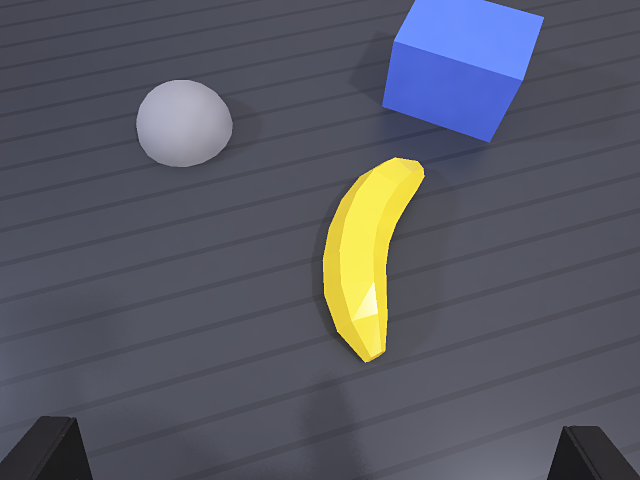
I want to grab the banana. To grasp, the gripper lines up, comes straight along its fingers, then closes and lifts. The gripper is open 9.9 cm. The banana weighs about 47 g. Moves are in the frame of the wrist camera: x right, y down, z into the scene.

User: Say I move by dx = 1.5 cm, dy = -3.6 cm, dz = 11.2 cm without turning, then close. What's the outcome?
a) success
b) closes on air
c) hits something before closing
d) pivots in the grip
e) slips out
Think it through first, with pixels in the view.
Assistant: Open fingertips: [243, 263] and [458, 266]
Their height above the table: 1.7 cm
Way in: clear.
The fingers overlap it by 2.1 cm from their tips.
Width at the pads: 2.8 cm
Once gripped, the pads press on it head-on.
Weight: about 47 g
Center of mass: [368, 238]
The pads can hold that.
Answer: a

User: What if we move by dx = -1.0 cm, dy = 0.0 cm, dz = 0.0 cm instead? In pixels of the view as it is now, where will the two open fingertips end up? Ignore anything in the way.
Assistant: [39, 458] and [501, 467]

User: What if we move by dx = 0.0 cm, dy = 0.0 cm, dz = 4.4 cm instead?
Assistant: [160, 390] and [477, 395]

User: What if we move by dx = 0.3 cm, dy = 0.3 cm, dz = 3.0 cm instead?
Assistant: [152, 419] and [506, 426]

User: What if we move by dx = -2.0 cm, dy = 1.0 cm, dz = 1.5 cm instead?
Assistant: [39, 470] and [438, 477]
